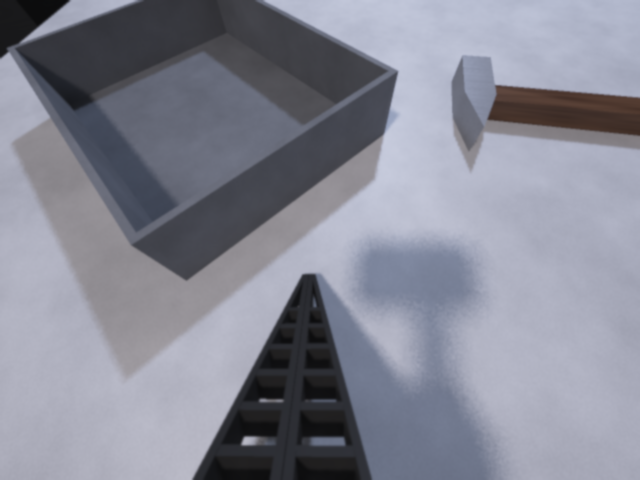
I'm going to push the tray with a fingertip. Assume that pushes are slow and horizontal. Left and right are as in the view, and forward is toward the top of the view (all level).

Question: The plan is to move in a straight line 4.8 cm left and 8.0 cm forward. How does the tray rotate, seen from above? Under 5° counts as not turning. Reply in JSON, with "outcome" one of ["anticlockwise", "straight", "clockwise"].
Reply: {"outcome": "straight"}
